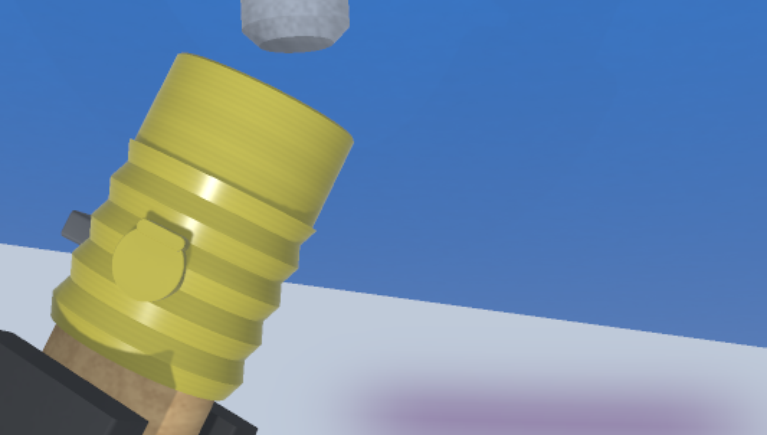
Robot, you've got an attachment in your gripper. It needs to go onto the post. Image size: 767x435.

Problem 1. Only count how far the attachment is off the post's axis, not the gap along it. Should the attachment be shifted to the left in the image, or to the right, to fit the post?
It should be shifted to the right.
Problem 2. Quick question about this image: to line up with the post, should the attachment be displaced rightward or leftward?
It should be displaced rightward.
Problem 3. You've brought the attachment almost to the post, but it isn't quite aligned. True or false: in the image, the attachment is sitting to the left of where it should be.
True
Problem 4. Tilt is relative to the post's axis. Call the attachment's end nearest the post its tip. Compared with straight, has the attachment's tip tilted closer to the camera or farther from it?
Closer to the camera.
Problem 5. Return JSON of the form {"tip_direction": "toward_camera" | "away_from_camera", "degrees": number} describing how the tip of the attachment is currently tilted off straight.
{"tip_direction": "toward_camera", "degrees": 2}
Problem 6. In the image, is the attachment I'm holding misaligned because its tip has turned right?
Yes
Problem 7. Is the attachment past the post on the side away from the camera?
Yes
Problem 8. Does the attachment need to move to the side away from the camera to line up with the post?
No
